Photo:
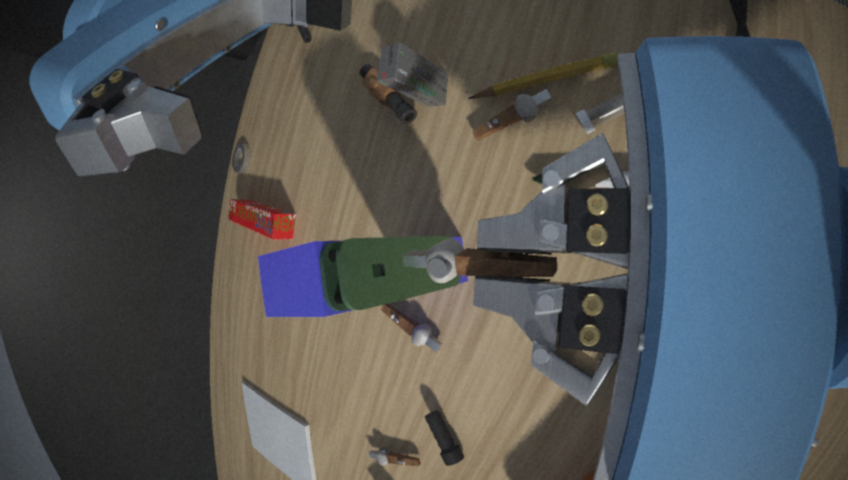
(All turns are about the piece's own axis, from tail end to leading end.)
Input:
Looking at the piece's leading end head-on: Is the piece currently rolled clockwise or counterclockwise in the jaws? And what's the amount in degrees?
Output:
20° clockwise

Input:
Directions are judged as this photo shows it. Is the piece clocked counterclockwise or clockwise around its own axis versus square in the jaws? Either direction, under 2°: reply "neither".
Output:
counterclockwise

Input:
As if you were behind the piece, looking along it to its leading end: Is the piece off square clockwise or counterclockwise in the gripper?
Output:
counterclockwise

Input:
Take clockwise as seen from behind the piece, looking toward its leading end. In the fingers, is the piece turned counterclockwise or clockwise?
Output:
counterclockwise
